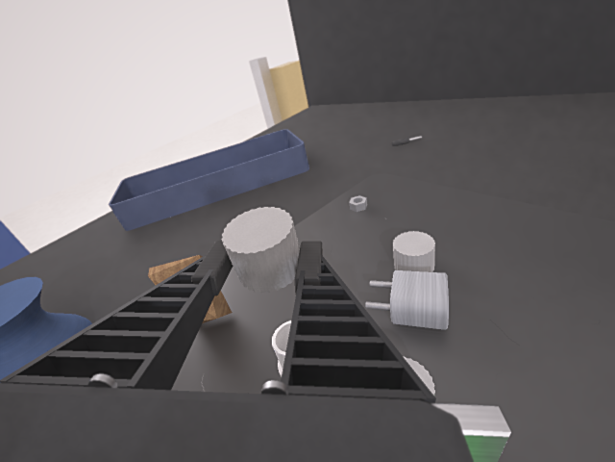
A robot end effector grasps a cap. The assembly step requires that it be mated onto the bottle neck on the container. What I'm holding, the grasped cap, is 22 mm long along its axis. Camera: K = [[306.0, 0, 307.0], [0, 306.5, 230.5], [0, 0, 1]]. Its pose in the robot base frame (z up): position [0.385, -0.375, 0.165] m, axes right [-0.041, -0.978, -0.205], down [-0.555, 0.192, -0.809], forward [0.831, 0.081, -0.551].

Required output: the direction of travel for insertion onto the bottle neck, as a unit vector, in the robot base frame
[0.00, 0.00, -1.00]
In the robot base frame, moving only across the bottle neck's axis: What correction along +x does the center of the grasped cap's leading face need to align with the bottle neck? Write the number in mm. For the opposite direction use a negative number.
-5
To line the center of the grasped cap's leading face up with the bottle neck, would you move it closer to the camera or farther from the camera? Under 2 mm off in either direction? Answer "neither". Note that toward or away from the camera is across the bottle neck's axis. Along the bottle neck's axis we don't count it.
closer
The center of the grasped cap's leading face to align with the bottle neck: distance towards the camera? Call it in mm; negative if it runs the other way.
4
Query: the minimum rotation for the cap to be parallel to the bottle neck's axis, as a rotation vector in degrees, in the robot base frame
[-2, 5, 0]
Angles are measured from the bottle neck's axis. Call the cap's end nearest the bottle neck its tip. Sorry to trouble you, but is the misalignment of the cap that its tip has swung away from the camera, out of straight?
Yes
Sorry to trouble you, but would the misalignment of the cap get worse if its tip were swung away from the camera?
Yes
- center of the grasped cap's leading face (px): (270, 266)
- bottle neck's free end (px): (292, 336)
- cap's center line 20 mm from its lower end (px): (258, 232)
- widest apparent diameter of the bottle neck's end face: 42 px
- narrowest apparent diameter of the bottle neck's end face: 33 px
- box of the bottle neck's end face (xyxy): [272, 320, 312, 355]
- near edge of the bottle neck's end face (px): (298, 353)
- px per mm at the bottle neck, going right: 2.0
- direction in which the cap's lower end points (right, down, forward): [0.17, 0.76, 0.63]
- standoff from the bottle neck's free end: 43 mm
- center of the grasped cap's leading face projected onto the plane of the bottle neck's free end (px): (293, 328)
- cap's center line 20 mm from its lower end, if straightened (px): (257, 229)
